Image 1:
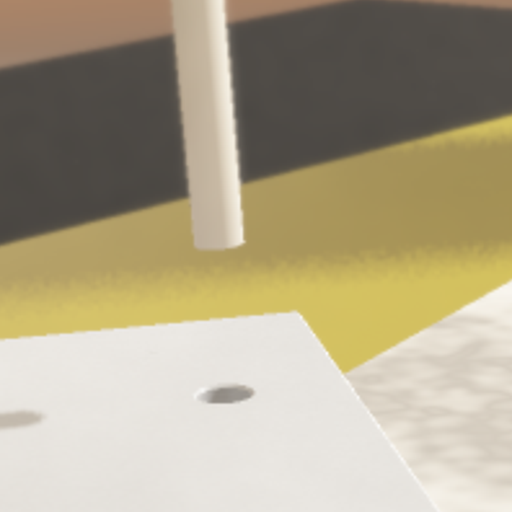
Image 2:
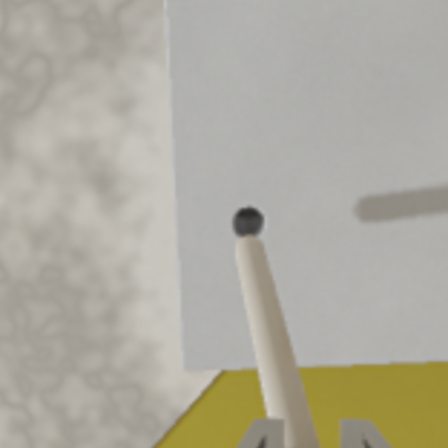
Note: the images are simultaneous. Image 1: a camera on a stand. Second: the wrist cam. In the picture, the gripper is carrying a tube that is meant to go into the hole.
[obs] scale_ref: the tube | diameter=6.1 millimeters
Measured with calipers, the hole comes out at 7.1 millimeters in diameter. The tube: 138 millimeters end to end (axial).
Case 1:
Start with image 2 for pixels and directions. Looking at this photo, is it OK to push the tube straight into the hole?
Not yet. Swing the tube's back end 2.6° left, pivoting on its leading end. Shift the tube 0.6 mm up in the image. Then push it straight in.
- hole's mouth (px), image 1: (224, 393)
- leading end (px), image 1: (219, 243)
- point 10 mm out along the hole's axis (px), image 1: (220, 318)
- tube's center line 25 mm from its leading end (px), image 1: (200, 39)
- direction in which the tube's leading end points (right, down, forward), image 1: [0.12, 0.91, 0.39]
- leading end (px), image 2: (249, 250)
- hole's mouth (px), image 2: (249, 223)
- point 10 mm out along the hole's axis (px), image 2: (250, 235)
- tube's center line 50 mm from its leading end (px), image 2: (268, 329)
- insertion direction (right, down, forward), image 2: [-0.03, -0.26, 0.97]
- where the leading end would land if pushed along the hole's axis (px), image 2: (247, 226)
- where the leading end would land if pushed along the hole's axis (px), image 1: (225, 392)
